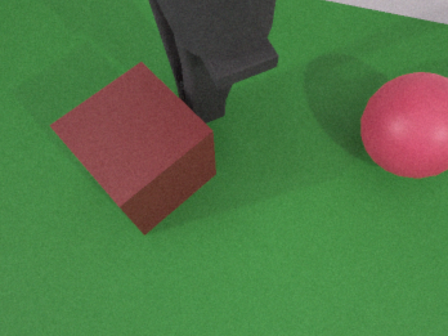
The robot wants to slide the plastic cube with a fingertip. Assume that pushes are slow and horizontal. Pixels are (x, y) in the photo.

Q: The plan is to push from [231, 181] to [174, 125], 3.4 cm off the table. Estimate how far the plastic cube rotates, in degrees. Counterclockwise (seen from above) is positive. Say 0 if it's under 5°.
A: 38
